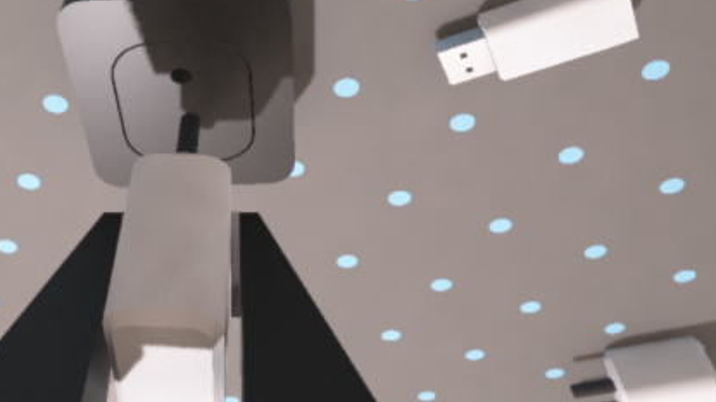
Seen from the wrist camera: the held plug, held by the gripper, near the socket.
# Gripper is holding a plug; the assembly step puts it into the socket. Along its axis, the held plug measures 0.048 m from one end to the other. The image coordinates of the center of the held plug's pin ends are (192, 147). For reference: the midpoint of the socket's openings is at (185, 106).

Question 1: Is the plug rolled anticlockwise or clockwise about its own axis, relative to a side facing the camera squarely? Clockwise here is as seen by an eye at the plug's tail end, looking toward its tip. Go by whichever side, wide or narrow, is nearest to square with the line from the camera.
anticlockwise

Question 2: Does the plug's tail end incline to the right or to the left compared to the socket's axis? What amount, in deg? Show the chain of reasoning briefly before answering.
Tip at (192, 147)
30 mm back along its center line: (177, 276)
If it were straight, that would be at (181, 275)
The difference has a component of 4.1 px to the left
At about 5.36 px/mm, that's 4.1 / 5.36 = 0.8 mm
Its tail end leans asin(0.8 / 30) = 2° that way, so its tip points to the right
Final answer: left, 2 degrees

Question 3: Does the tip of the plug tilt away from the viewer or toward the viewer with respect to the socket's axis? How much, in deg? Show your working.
Tip at (192, 147)
30 mm back along its center line: (177, 276)
If it were straight, that would be at (181, 275)
The difference has a component of 1.6 px away from the viewer
At about 3.06 px/mm, that's 1.6 / 3.06 = 0.5 mm
Its tail end leans asin(0.5 / 30) = 1° that way, so its tip points toward the viewer
Final answer: toward, 1 degree

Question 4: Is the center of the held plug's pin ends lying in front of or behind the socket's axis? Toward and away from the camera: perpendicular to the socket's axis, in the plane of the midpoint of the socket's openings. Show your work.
Tip at (192, 147), socket at (185, 106)
Gap along the axis ≈ 10.1 mm
Pushed straight in, it lands at (194, 113)
Its miss has a component of 6.8 px away from the viewer
Scale that way ≈ 2.99 px/mm
Offset = 6.8 / 2.99 = 2.3 mm
Final answer: behind

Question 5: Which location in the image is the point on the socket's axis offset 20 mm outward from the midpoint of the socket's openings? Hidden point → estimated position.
(178, 177)

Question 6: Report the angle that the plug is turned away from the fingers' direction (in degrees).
7 degrees
